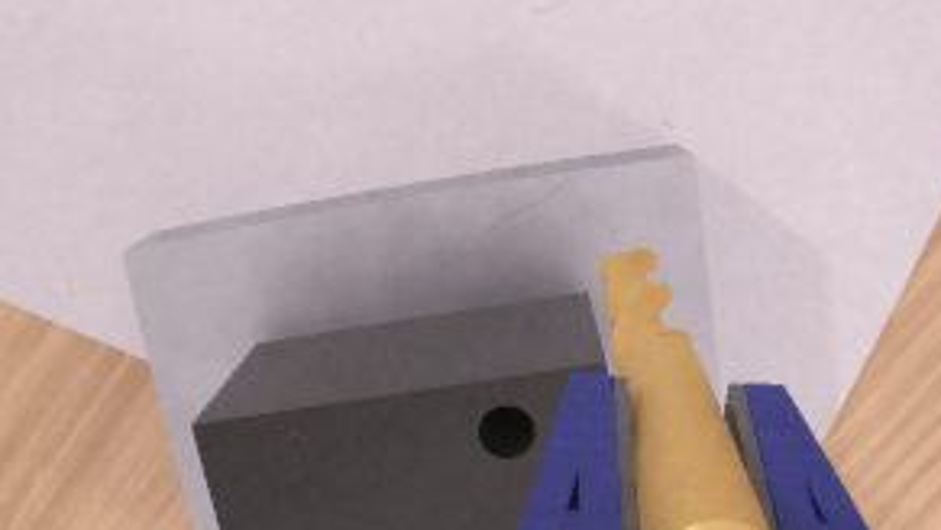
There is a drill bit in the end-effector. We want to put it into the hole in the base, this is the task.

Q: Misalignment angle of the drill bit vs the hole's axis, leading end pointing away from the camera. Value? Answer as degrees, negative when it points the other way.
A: 0

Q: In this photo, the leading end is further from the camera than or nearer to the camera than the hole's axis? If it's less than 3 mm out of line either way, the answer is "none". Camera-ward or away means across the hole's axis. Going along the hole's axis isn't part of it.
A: Nearer

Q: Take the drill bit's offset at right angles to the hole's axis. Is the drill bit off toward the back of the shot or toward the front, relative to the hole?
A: Toward the front

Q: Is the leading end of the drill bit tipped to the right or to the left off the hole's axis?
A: Right

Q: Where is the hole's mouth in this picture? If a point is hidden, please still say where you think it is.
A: [506, 432]

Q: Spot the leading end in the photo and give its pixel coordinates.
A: [628, 264]

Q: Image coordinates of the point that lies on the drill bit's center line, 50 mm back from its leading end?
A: [651, 343]

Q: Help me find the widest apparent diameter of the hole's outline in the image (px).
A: 57 px

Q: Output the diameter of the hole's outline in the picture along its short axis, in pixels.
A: 53 px

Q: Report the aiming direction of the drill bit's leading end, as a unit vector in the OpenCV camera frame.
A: [0.04, -0.35, 0.94]

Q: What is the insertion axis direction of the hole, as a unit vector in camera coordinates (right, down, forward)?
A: [0.00, -0.35, 0.94]

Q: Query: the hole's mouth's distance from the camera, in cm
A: 19.7 cm

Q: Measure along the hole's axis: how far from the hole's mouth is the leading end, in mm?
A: 0.3 mm

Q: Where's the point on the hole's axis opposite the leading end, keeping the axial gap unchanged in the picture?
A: [506, 433]

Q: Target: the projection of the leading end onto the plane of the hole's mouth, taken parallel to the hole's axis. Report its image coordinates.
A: [628, 263]
